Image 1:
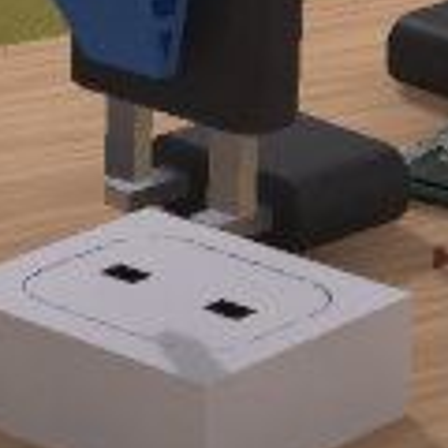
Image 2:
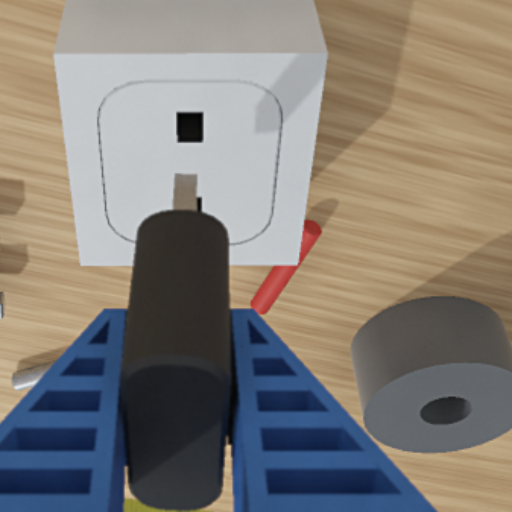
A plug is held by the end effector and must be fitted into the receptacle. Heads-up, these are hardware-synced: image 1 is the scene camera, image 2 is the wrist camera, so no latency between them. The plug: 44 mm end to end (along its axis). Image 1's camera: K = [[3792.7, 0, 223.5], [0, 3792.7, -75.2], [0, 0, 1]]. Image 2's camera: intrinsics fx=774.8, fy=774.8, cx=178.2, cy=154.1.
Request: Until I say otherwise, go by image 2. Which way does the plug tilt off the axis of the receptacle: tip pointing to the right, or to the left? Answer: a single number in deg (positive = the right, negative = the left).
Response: 2
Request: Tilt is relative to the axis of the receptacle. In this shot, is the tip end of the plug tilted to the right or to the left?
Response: It's tilted to the right.
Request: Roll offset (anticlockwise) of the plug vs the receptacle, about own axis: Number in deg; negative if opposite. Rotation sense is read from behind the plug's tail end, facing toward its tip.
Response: 0
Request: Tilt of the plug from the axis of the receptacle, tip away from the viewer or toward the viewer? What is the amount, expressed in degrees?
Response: 0 deg
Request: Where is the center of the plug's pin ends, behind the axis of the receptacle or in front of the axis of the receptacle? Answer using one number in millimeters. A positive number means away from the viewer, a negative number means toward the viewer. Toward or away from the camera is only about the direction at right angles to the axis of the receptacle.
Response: 0.7
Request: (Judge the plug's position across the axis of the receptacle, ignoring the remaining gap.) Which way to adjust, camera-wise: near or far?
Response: Near.
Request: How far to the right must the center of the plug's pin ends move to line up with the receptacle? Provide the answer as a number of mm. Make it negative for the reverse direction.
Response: 0.9
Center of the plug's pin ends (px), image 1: (178, 195)
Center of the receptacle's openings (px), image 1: (177, 291)
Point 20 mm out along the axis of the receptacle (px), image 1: (178, 172)
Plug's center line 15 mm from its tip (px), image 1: (182, 104)
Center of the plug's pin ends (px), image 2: (185, 228)
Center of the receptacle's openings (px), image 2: (189, 170)
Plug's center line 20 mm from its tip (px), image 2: (181, 314)
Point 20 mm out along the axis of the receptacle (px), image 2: (190, 242)
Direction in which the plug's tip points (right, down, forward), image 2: [0.04, -0.64, 0.76]
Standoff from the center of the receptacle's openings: 15.7 mm
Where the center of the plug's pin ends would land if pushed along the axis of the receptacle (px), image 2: (185, 173)
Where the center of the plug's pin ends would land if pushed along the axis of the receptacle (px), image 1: (177, 288)
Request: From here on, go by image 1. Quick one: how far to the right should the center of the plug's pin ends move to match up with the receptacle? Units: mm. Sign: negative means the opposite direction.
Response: -0.1
